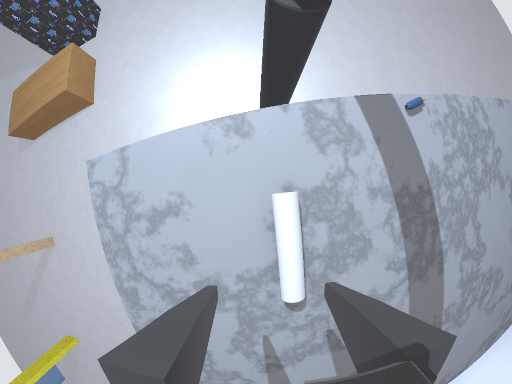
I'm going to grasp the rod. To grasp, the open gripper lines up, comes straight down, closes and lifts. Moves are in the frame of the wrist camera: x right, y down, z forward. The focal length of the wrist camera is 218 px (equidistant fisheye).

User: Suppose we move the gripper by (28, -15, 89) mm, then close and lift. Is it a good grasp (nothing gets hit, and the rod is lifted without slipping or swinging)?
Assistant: Yes

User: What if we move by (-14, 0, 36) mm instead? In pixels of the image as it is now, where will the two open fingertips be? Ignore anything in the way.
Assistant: (208, 271) and (294, 271)

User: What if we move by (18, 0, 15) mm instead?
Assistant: (247, 283) and (341, 278)
